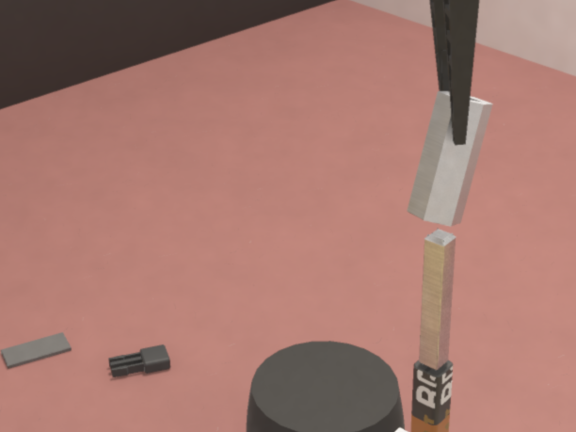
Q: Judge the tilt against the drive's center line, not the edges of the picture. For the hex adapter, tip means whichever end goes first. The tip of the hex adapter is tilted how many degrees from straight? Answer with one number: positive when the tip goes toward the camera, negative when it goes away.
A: +18°

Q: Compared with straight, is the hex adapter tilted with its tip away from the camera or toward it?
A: It's tilted with its tip toward the camera.

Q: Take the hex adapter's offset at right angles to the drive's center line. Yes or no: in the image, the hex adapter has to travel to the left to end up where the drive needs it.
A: No

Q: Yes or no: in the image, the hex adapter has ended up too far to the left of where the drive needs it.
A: Yes

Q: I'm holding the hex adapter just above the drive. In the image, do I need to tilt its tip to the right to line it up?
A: Yes

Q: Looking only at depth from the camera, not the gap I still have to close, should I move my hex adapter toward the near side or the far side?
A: Toward the far side.

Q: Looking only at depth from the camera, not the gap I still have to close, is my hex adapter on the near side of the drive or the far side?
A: It's on the near side.

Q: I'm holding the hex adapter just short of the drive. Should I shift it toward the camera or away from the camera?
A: I should shift it away from the camera.
